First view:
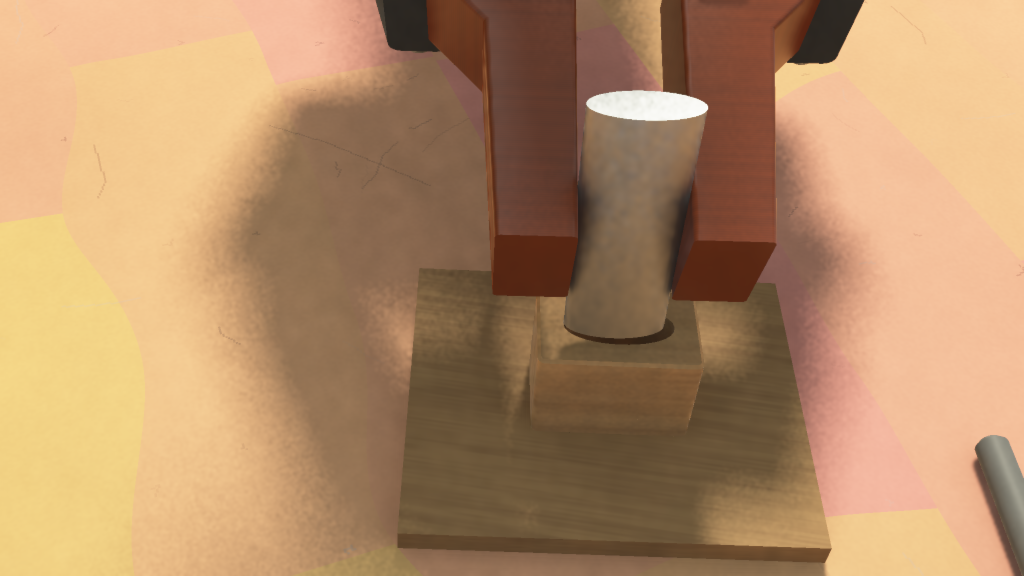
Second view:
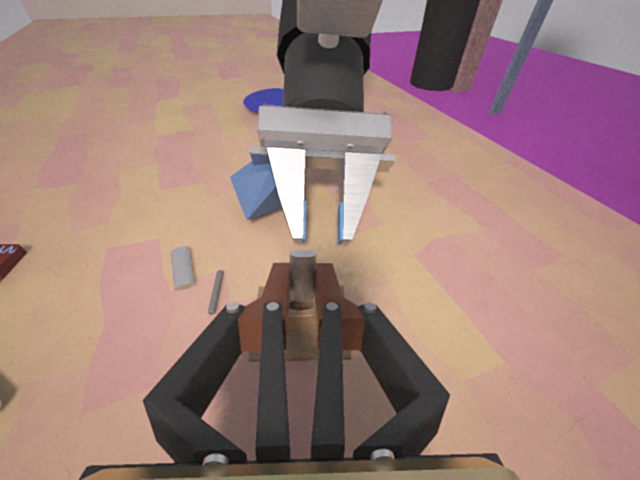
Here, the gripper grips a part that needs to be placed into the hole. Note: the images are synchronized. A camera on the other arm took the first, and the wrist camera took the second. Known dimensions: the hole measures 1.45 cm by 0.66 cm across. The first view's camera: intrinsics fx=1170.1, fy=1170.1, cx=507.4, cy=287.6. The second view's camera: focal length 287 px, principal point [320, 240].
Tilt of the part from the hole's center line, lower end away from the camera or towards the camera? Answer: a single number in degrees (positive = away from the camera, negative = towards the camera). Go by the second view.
-2

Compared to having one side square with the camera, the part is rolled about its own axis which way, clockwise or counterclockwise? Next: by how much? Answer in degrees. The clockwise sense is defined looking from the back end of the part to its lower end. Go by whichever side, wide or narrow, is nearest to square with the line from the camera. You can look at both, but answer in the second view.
0°

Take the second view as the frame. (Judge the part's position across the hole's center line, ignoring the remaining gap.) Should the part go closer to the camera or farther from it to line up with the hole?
Closer

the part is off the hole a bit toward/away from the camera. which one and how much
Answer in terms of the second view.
away, 2.5 mm
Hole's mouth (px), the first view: [618, 325]
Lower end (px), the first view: [613, 323]
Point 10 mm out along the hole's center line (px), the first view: [628, 270]
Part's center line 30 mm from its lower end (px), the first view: [641, 142]
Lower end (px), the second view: [302, 298]
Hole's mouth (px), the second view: [300, 305]
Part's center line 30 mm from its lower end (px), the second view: [303, 260]
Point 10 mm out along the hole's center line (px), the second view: [300, 294]
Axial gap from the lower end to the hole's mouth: 0.31 cm
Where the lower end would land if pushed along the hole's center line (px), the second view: [302, 301]
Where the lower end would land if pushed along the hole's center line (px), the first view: [610, 339]

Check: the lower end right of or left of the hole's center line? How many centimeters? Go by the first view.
Left, 0.07 cm

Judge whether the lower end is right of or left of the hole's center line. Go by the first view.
Left

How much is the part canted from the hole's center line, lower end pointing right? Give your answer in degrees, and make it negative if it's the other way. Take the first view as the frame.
1

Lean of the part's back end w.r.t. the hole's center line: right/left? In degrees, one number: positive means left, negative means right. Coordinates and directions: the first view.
1
